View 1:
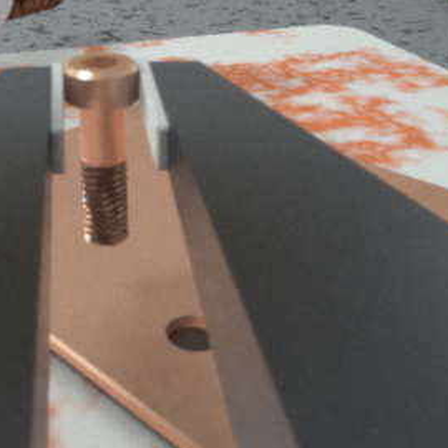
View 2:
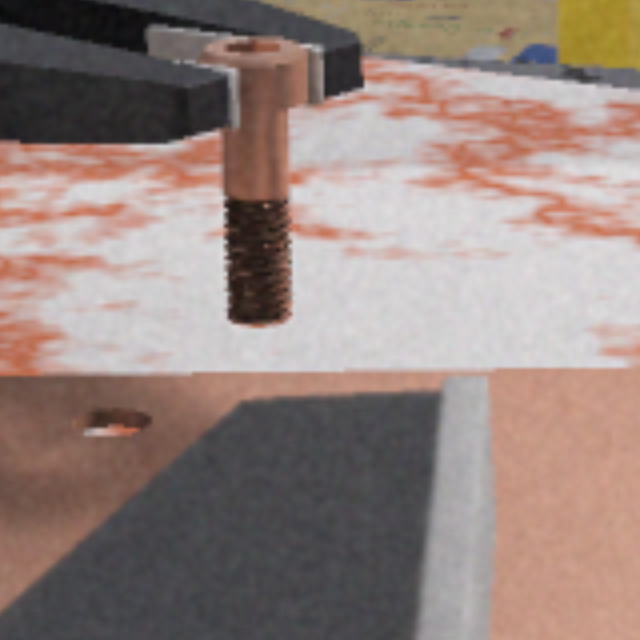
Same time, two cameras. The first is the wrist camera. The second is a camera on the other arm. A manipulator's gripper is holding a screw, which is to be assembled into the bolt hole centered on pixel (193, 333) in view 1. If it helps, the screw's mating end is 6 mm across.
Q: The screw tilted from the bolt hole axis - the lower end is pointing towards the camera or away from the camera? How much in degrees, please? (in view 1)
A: 0 degrees

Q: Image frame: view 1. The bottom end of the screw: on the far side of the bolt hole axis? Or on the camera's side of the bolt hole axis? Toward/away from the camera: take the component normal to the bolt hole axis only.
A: Far side
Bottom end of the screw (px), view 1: (106, 236)
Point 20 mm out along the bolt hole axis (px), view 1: (194, 186)
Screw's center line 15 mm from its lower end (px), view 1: (102, 130)
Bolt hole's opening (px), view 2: (111, 422)
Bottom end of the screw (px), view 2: (259, 317)
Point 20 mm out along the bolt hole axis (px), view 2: (102, 200)
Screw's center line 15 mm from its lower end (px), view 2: (255, 150)
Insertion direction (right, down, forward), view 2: [0.01, 0.95, 0.30]
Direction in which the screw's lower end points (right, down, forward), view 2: [0.01, 0.95, 0.30]
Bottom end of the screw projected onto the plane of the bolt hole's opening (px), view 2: (262, 412)
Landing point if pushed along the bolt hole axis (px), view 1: (108, 293)
